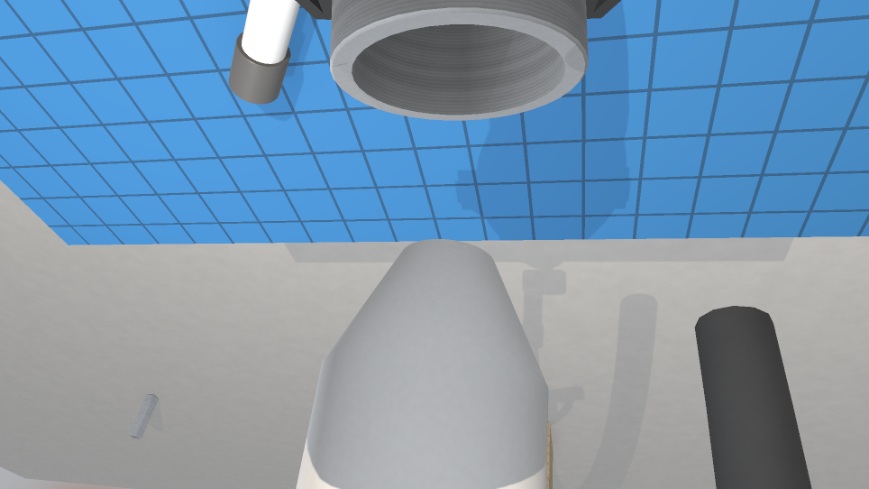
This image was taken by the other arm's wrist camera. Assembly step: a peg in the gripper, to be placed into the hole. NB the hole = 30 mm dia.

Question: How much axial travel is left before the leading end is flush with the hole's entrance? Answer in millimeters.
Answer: 26.0 mm
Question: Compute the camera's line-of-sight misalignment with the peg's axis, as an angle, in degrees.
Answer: 64°
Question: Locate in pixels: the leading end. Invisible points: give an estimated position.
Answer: (447, 261)
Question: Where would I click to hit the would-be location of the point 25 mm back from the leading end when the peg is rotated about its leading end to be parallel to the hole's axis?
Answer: (447, 450)
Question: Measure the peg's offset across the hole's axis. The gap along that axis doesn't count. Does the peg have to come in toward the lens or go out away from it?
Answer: in
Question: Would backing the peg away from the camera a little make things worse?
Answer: Yes
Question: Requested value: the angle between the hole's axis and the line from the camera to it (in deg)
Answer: 66°
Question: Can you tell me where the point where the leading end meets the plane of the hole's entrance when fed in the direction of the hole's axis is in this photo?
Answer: (447, 84)
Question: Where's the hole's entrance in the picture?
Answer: (457, 77)
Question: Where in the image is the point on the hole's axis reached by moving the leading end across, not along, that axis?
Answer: (458, 259)
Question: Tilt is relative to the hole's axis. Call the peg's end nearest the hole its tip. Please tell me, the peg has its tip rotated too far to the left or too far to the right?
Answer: Too far to the right.
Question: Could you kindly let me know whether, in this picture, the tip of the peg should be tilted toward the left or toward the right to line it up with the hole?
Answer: The tip should be tilted toward the left.
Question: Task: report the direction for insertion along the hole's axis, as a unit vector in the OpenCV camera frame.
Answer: [0.01, -0.98, 0.17]
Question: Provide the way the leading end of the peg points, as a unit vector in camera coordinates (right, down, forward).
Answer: [0.11, -0.87, 0.48]
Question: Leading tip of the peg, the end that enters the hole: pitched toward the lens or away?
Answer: Away
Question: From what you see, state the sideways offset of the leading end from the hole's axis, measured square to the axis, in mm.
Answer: 3.0 mm
